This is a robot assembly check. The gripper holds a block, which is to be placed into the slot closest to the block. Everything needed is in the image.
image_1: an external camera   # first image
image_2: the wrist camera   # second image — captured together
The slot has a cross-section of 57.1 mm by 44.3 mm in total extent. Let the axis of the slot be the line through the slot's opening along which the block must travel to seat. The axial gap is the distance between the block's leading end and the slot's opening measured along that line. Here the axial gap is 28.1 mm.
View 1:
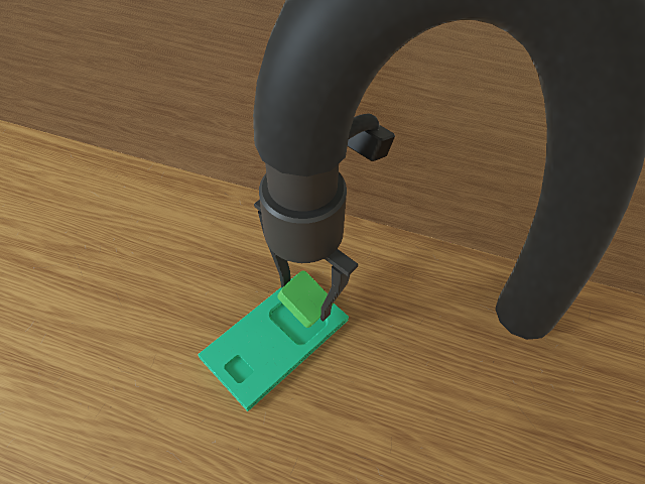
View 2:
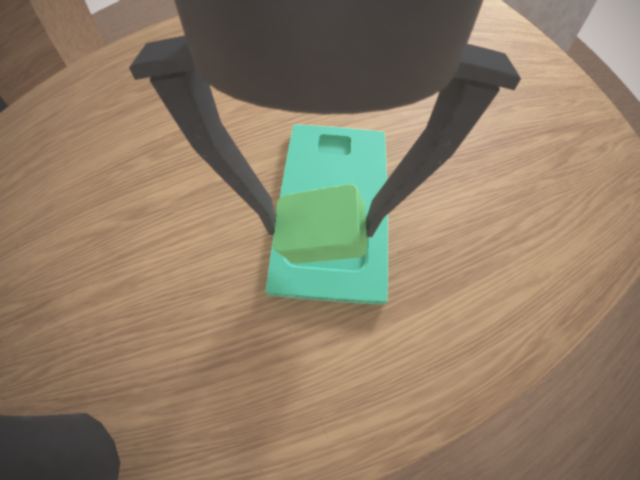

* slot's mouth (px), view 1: (298, 318)
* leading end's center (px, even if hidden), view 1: (303, 301)
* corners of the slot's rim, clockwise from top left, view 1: (267, 314), (295, 291), (329, 321), (301, 346)
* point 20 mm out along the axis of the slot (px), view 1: (297, 309)
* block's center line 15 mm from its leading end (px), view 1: (306, 298)
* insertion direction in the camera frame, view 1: [-0.01, 0.59, 0.81]
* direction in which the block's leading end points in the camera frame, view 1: [-0.26, 0.37, 0.89]
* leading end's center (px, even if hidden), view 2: (326, 232)
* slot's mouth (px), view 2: (327, 238)
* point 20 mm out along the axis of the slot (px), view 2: (327, 226)
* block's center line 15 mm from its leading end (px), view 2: (318, 222)
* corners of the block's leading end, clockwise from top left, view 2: (292, 212), (364, 201), (366, 256), (289, 263)
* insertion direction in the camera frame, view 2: [-0.02, 0.40, 0.92]
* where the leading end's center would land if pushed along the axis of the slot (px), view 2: (325, 248)
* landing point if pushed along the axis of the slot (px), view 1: (303, 313)
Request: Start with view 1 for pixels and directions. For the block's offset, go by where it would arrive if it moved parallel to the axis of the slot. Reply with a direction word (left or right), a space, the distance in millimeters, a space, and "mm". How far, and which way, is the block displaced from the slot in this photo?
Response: right 6.4 mm
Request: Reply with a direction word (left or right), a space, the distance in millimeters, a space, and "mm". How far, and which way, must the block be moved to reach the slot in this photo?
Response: left 6.4 mm
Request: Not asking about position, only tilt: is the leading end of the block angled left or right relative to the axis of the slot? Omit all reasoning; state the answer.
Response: left
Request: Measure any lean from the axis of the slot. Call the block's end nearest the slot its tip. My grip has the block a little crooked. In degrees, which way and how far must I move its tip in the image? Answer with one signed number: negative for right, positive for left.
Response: -13.5°
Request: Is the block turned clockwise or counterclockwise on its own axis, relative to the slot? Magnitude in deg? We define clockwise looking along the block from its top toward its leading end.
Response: 3.5° counterclockwise
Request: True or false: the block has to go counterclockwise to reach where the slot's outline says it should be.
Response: False.
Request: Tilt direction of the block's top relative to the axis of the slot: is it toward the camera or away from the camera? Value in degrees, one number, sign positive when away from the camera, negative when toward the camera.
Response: -14.9
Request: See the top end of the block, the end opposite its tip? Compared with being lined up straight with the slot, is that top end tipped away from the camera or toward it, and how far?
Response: Toward the camera, 14.9 degrees.
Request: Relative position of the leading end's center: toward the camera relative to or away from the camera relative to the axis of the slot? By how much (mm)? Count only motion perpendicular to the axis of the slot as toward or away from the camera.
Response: 5.1 mm away
